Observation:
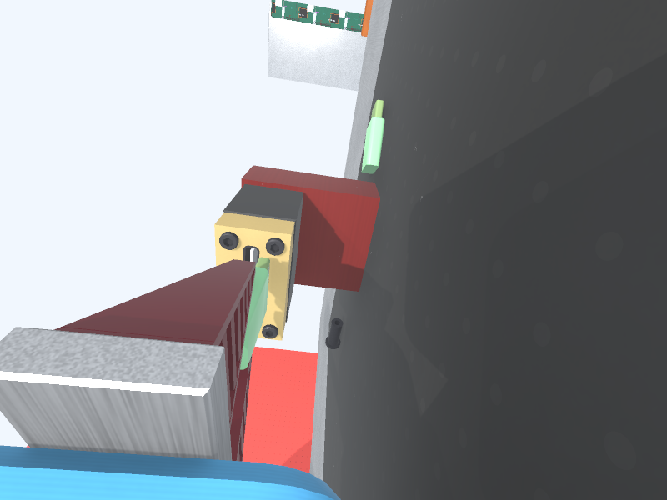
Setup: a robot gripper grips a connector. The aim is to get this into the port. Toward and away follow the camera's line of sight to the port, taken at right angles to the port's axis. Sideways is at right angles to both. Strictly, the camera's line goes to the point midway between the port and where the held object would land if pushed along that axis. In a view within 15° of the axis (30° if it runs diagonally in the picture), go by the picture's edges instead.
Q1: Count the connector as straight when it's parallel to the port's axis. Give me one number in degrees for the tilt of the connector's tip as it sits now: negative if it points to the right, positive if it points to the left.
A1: -2°
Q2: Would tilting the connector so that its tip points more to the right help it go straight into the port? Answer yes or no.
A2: no
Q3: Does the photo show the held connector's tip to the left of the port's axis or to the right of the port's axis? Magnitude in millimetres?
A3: right, 6 mm
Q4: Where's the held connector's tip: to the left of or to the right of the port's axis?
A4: right
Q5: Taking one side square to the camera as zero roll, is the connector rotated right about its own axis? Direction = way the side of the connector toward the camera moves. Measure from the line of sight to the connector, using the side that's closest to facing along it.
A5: no
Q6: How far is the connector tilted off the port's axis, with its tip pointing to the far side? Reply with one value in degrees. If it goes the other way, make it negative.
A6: 2
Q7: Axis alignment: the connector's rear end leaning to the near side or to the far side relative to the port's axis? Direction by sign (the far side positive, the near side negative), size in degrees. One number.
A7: -2
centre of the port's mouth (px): (251, 265)
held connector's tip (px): (263, 274)
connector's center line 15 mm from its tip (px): (254, 297)
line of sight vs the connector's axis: 34°
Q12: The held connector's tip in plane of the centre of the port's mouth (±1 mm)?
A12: no
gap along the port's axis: 5 mm
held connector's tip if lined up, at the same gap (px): (248, 271)
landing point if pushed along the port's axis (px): (266, 268)
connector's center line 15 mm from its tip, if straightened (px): (255, 299)
